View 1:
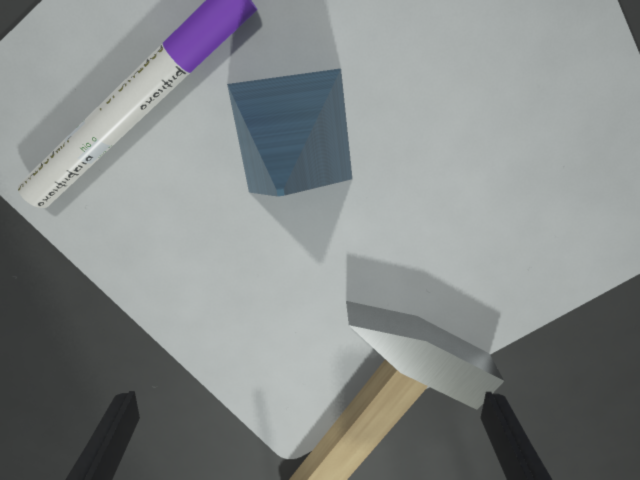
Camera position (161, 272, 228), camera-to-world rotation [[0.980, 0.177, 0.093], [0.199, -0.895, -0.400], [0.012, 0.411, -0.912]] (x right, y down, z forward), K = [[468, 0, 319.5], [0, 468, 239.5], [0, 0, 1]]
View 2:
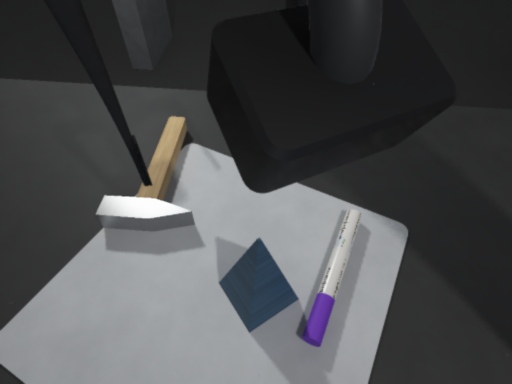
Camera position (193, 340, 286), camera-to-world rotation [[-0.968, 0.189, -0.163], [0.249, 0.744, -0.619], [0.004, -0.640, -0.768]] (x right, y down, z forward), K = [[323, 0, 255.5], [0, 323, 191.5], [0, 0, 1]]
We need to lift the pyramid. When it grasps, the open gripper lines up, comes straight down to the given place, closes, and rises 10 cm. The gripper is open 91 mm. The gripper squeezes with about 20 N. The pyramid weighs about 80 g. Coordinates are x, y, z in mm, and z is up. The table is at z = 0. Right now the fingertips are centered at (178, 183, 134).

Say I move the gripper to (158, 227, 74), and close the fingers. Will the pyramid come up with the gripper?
Yes.
